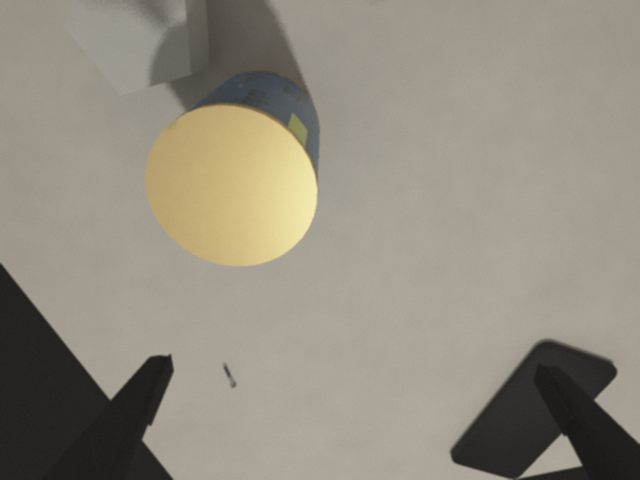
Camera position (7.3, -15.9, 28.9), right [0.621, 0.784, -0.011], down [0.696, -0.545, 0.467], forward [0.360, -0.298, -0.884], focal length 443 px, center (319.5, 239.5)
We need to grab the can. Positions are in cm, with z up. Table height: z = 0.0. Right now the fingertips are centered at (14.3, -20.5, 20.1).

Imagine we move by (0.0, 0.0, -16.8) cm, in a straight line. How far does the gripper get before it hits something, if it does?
About 9.1 cm

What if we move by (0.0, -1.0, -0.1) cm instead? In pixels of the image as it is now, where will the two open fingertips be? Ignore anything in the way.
(147, 377) and (498, 387)

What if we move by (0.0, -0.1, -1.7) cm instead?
(187, 323) and (507, 331)

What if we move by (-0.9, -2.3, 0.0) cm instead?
(91, 382) and (443, 391)

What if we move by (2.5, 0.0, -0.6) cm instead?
(241, 398) and (564, 406)
